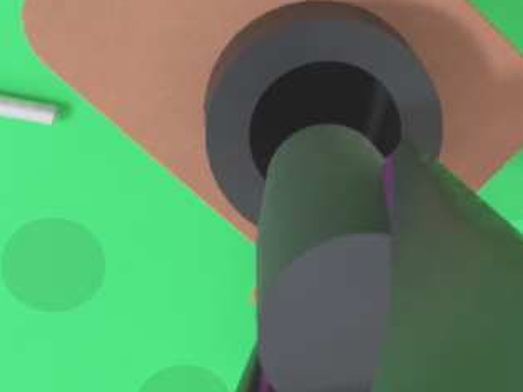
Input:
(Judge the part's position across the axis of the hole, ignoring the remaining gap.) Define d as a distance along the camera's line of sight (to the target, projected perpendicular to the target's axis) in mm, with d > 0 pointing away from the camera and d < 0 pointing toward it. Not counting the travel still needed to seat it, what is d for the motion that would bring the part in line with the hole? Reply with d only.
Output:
-5
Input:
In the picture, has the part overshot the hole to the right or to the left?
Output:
It has overshot to the left.
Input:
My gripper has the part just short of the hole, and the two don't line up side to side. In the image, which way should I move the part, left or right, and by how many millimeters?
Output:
Right, 2 mm
